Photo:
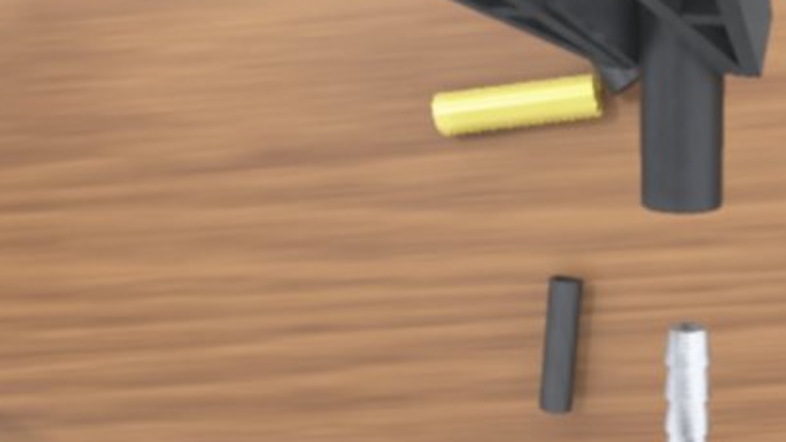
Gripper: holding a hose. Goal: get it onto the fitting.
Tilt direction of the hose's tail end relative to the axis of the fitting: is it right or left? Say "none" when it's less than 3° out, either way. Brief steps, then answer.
Leading end at [681, 205]
20 mm back along its center line: [682, 61]
If it were straight, that would be at [681, 61]
The difference has a component of 0.5 px right
At about 7.29 px/mm, that's 0.5 / 7.29 = 0.1 mm
Its tail end leans asin(0.1 / 20) = 0° that way
Answer: none

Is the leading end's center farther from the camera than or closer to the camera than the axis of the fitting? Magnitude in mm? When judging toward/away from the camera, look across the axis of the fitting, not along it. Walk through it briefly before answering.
Leading end at [681, 205], fitting at [688, 326]
Gap along the axis ≈ 18.2 mm
Pushed straight on, it lands at [681, 324]
Its miss has a component of 1.8 px farther from the camera
Scale that way ≈ 2.16 px/mm
Offset = 1.8 / 2.16 = 0.8 mm
Answer: 0.8 mm farther

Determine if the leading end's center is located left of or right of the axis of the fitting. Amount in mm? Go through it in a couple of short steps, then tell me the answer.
Leading end at [681, 205], fitting at [688, 326]
Gap along the axis ≈ 18.2 mm
Pushed straight on, it lands at [681, 324]
Its miss has a component of 6.4 px left
Scale that way ≈ 6.62 px/mm
Offset = 6.4 / 6.62 = 1.0 mm
Answer: 1.0 mm left

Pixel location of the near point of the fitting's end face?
[688, 333]

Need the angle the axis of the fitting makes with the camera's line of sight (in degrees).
71

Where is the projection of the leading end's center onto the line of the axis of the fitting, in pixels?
[688, 207]
